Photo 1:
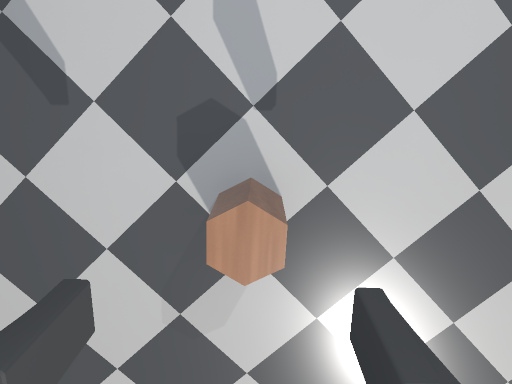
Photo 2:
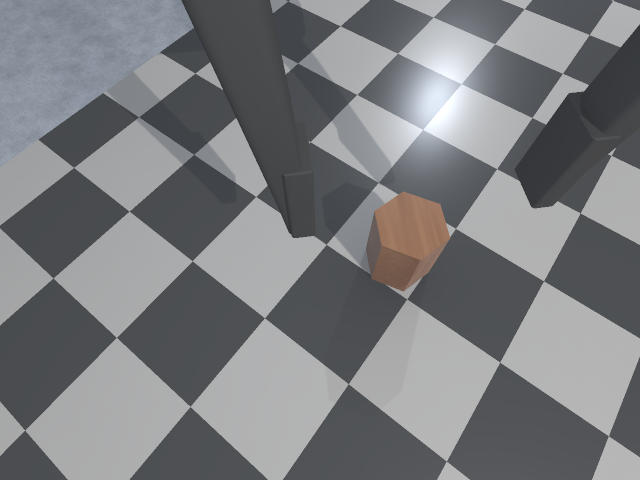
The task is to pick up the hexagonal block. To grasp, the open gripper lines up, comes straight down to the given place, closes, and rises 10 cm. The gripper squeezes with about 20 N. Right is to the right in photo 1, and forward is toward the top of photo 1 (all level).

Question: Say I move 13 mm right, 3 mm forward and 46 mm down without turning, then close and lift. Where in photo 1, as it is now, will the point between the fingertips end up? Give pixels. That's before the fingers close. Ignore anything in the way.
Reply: [263, 241]

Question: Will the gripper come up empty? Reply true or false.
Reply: false

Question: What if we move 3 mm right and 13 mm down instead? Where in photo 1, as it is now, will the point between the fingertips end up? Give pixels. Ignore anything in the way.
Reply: [235, 287]

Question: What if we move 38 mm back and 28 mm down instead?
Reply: [231, 352]

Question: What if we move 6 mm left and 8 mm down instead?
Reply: [207, 294]

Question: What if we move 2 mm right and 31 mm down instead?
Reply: [235, 264]

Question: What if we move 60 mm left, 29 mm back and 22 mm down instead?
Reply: [74, 340]

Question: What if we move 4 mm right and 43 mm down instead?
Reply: [242, 251]
